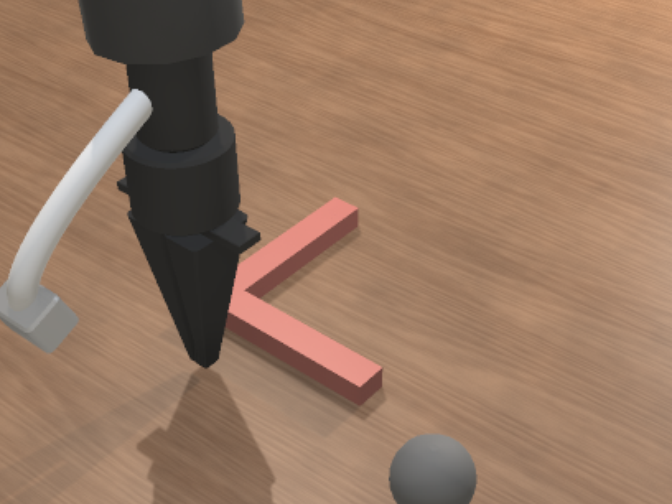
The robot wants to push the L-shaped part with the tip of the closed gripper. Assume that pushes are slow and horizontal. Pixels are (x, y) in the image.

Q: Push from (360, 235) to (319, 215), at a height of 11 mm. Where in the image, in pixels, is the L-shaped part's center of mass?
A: (289, 295)

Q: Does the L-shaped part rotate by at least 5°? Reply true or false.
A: true
